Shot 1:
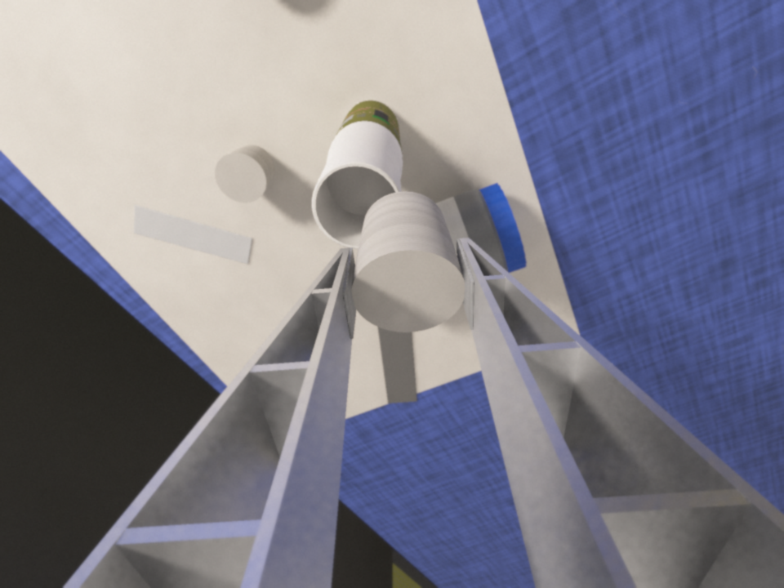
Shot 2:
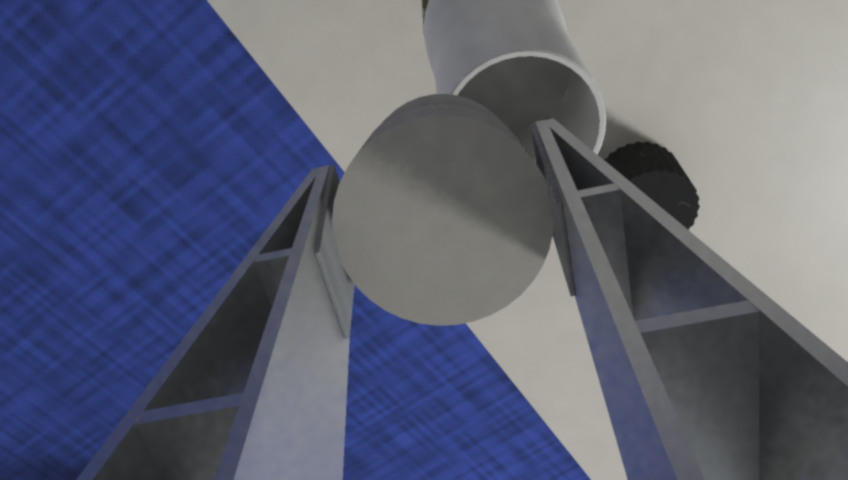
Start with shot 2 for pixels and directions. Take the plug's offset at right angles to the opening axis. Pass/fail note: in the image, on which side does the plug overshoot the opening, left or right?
Left

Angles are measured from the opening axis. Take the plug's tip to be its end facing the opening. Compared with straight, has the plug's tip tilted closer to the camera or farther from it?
Farther from the camera.

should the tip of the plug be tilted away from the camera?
no
